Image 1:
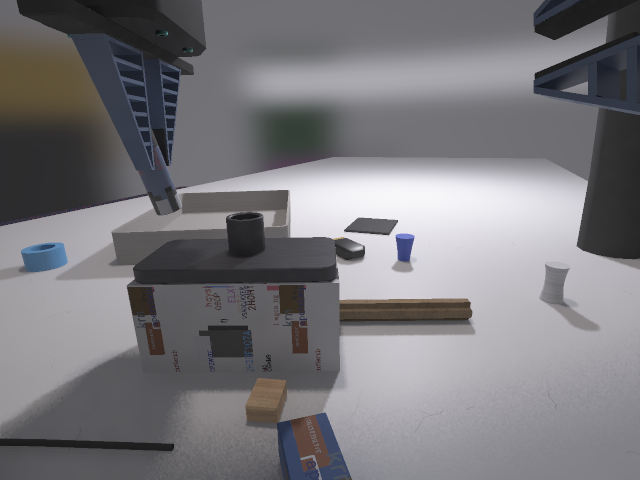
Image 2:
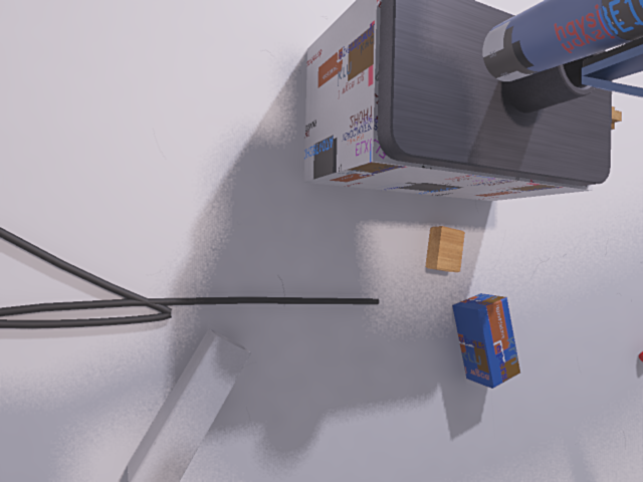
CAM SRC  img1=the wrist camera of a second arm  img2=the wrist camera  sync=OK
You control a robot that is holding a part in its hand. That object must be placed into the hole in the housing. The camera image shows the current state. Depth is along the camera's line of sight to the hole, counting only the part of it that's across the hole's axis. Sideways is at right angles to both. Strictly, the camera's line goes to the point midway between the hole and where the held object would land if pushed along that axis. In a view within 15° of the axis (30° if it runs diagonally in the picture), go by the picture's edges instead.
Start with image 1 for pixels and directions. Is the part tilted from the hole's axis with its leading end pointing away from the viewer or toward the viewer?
away
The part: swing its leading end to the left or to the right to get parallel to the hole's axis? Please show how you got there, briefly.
Leading end at (169, 210)
20 mm back along its center line: (155, 176)
If it were straight, that would be at (164, 174)
The difference has a component of 9.0 px to the left
At about 2.0 px/mm, that's 9.0 / 2.0 = 4.5 mm
Its back end leans asin(4.5 / 20) = 13° that way, so its leading end points to the right
Answer: left
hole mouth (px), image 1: (244, 216)
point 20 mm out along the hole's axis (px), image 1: (241, 181)
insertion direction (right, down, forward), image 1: [0.02, 0.96, 0.29]
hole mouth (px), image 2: (580, 60)
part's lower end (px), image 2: (505, 52)
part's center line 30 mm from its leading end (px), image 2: (611, 7)
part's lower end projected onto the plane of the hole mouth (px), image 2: (487, 61)
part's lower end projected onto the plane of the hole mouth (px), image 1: (171, 221)
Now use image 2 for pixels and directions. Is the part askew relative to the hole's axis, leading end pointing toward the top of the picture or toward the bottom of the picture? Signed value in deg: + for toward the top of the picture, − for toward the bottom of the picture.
2
